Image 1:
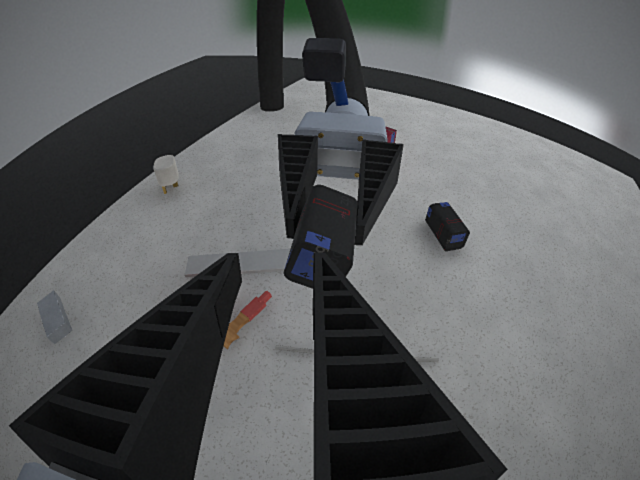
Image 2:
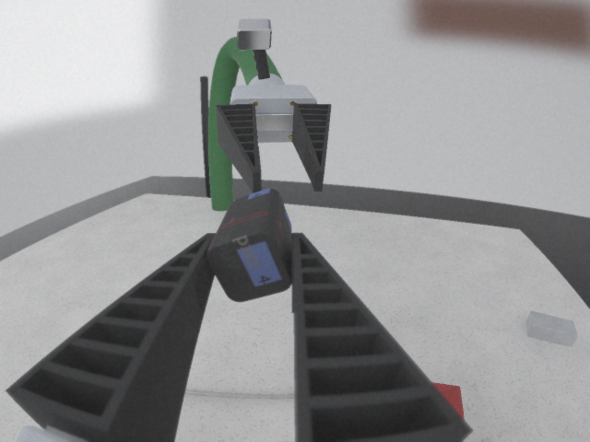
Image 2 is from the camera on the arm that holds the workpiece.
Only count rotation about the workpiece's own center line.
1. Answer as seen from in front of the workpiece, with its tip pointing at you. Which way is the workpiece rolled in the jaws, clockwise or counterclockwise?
clockwise
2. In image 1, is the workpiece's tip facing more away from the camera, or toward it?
toward
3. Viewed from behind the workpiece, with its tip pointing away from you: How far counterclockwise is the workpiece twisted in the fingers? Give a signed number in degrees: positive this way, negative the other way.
+19
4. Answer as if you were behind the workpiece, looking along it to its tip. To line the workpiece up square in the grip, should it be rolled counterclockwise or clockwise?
clockwise
